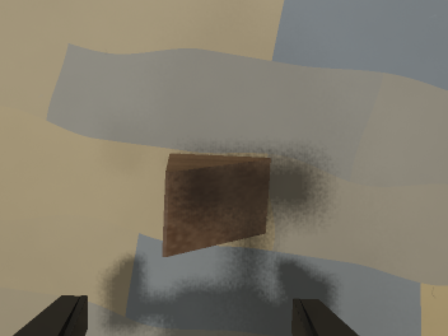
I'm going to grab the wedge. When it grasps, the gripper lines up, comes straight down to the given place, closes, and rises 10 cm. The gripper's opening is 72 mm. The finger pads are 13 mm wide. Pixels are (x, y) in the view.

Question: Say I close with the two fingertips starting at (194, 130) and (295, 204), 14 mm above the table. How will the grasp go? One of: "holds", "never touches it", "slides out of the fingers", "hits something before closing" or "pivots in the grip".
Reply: slides out of the fingers
